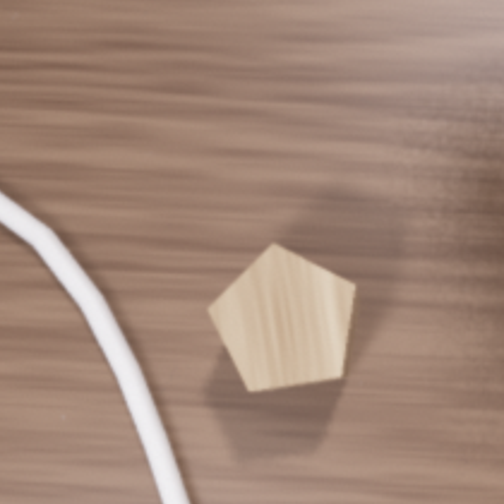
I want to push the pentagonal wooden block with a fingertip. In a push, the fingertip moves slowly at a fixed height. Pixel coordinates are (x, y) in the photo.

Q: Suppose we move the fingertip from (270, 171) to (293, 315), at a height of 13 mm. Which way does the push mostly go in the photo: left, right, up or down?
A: down

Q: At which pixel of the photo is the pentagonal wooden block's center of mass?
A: (293, 325)

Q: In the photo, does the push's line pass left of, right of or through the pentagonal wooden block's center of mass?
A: Through it

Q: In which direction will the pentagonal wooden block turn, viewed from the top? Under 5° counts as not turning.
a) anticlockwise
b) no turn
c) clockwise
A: b
